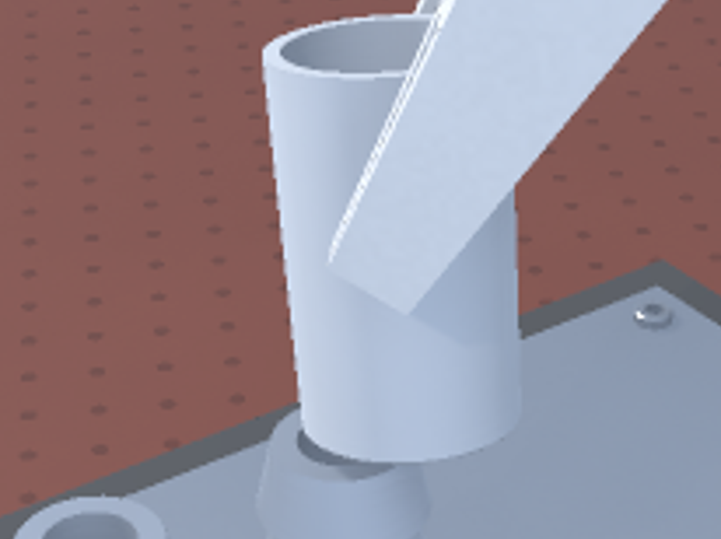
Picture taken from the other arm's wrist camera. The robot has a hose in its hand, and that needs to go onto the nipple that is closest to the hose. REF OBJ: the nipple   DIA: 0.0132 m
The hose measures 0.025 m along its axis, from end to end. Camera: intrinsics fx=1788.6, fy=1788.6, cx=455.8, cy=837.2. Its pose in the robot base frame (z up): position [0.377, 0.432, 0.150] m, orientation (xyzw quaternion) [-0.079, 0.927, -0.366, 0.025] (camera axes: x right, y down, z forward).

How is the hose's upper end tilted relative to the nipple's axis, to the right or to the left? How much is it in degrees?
Left, 3 deg

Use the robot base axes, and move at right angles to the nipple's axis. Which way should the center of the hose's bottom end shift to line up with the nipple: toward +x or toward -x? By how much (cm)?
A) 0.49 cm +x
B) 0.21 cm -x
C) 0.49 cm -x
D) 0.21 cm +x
A

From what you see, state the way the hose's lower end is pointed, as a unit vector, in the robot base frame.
[-0.09, 0.16, -0.98]

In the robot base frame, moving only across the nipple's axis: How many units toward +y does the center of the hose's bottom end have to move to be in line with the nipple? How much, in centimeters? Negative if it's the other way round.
0.14

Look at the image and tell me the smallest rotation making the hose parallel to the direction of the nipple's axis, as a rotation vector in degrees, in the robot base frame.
[-9, -5, 0]

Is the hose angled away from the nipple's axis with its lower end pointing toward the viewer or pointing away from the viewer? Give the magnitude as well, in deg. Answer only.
Toward, 10 deg

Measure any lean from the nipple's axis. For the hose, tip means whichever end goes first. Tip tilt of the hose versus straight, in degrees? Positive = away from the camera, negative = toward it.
-10°

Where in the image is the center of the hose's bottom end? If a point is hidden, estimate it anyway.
[412, 418]

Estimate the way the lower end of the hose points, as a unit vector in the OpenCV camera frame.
[0.05, 0.80, 0.60]

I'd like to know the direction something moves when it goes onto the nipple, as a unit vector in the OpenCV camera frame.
[-0.01, 0.68, 0.73]

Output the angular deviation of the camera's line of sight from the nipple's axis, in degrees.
56 deg

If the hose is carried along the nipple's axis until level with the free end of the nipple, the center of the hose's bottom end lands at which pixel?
[412, 435]

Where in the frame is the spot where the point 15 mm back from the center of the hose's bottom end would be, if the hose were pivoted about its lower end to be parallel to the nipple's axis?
[410, 225]

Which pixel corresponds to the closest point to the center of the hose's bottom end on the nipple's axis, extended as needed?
[341, 422]
